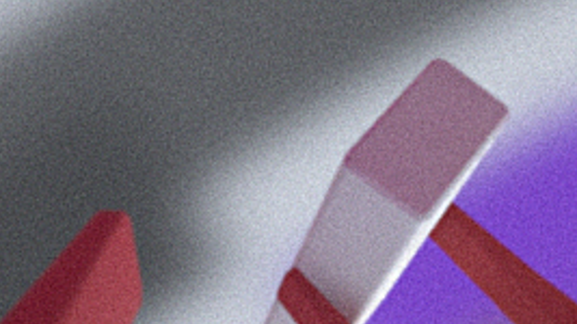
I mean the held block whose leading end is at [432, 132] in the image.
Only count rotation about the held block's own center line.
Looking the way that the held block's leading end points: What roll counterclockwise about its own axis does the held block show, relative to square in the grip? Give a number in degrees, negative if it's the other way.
-11
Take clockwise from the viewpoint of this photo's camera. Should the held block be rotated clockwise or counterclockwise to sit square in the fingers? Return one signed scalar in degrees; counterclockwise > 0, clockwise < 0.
-11
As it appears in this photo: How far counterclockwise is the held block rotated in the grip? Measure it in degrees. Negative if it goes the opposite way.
11
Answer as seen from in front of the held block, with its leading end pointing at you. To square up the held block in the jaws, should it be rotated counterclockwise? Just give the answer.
No
